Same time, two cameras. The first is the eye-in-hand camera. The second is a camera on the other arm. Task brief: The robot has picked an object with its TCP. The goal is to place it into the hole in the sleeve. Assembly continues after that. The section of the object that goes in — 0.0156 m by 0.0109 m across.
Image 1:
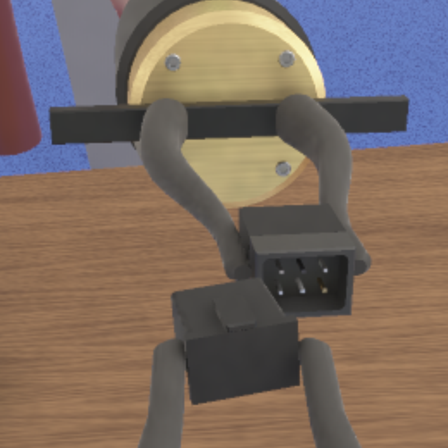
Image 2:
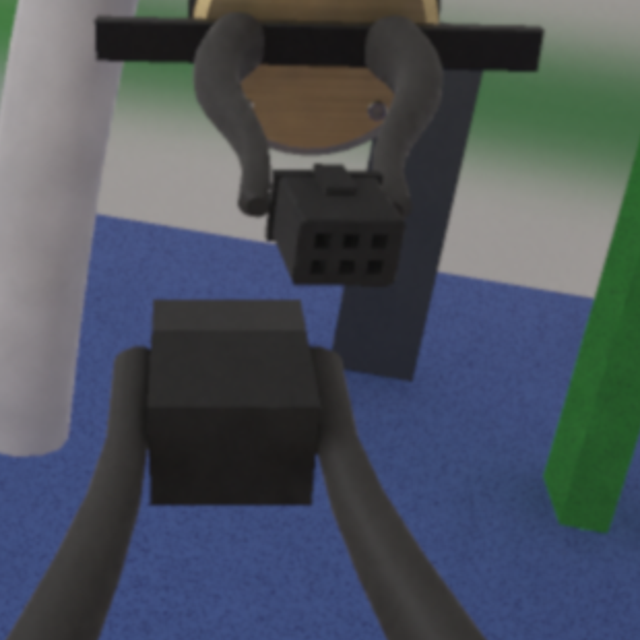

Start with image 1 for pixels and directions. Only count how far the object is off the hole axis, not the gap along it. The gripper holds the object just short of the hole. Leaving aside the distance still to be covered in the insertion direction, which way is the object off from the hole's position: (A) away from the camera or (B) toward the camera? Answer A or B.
B
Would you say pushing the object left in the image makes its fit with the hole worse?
Yes
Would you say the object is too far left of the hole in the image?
Yes
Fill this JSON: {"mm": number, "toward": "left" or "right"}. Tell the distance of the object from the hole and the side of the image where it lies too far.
{"mm": 16.0, "toward": "left"}
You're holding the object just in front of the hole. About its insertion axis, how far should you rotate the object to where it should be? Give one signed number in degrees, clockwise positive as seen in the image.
+4°
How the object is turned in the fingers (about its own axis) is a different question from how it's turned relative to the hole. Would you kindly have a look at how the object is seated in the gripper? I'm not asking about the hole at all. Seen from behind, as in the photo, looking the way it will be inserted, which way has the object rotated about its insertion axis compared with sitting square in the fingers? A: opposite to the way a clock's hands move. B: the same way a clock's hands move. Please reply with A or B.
A
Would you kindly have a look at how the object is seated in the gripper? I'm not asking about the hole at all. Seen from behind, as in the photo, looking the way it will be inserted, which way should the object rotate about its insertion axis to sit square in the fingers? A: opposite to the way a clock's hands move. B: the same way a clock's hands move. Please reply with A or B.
B
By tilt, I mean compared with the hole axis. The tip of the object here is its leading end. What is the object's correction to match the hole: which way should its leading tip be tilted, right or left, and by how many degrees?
Right, 7 degrees
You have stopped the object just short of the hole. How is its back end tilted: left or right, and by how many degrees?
Right, 7°
